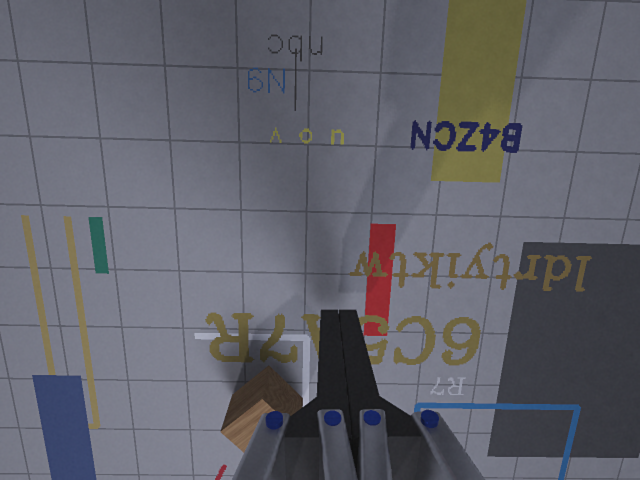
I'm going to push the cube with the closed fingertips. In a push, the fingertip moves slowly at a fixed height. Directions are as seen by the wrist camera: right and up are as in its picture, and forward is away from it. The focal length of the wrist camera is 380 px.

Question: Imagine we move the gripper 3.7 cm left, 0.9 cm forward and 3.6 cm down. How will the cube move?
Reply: It slides, and turns counterclockwise by about 50° (seen from above).

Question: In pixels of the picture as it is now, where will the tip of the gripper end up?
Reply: [252, 409]

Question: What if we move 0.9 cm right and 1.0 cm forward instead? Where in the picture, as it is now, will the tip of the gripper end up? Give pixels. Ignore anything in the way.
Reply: [357, 325]

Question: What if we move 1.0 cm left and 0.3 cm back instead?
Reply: [314, 333]

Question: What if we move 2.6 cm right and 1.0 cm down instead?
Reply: [402, 355]

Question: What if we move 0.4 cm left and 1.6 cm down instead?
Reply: [328, 371]

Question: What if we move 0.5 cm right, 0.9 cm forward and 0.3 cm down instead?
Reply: [347, 334]
